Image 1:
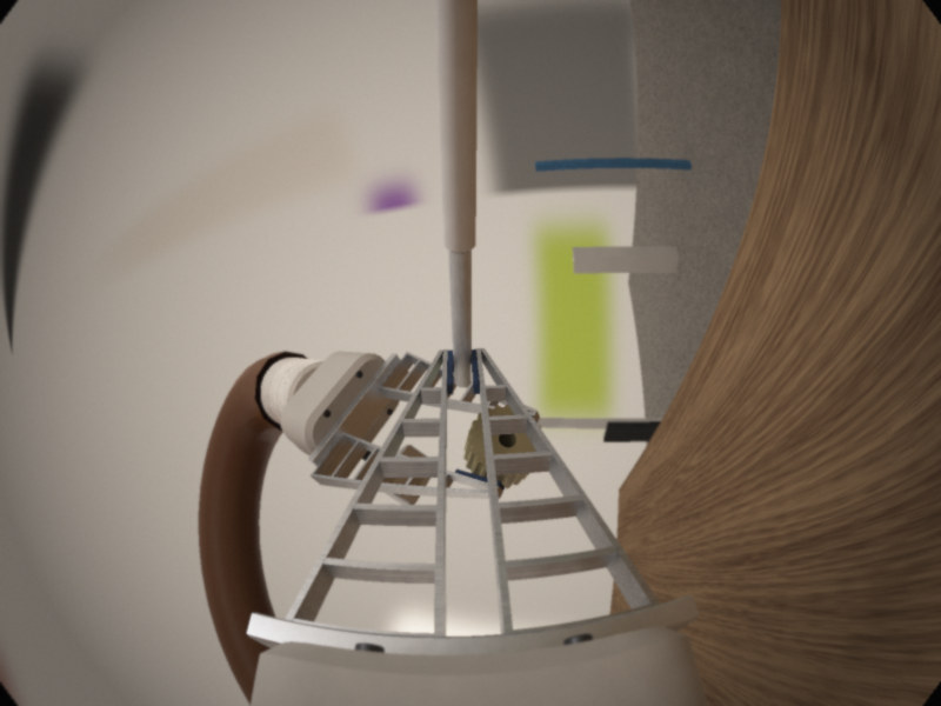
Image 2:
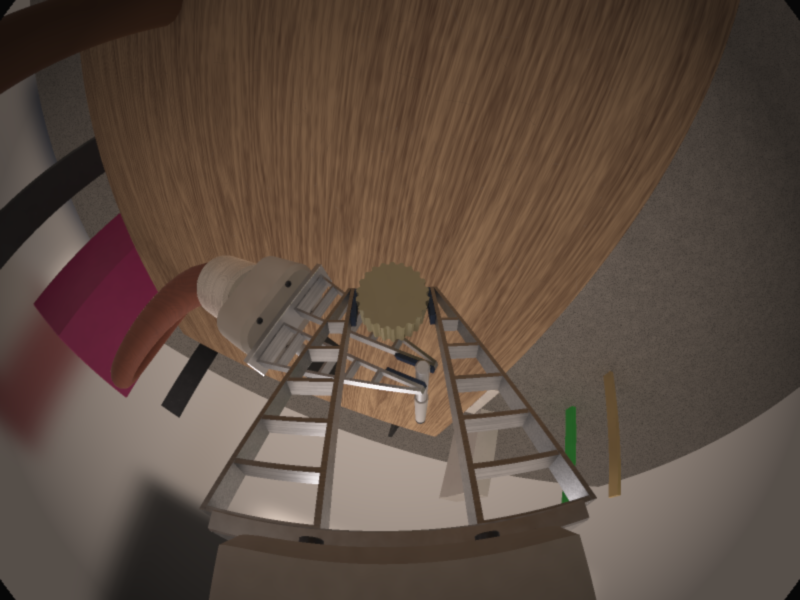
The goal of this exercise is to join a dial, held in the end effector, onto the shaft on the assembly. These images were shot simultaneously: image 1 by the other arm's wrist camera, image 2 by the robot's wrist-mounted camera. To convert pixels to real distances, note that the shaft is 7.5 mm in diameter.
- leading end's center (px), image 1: (507, 439)
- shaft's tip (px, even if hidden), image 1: (462, 382)
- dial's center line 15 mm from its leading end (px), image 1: (501, 451)
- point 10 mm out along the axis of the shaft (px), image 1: (463, 395)
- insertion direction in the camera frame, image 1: [0.00, -0.69, -0.73]
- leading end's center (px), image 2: (392, 310)
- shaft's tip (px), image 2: (422, 366)
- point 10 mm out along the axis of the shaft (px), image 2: (423, 359)
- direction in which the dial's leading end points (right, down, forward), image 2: [-0.01, 0.38, 0.93]
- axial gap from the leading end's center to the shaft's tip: 6.9 mm
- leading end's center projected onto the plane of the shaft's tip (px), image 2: (393, 316)
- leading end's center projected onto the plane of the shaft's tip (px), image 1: (509, 430)
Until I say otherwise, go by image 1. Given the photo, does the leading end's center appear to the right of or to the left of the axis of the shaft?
right
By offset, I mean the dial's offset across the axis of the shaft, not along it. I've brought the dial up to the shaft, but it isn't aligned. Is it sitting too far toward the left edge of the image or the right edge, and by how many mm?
The right edge, 20.8 mm
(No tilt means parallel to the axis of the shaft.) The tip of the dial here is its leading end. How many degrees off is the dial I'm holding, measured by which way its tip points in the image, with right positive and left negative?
6.6°
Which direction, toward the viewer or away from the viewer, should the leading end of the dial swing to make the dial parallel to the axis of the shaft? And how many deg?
away, 7.1°
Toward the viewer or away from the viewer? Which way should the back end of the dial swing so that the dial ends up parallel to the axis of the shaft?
toward
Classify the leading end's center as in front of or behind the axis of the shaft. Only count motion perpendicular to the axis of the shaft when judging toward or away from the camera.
in front
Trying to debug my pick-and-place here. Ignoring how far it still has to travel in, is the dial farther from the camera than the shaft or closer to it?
Closer
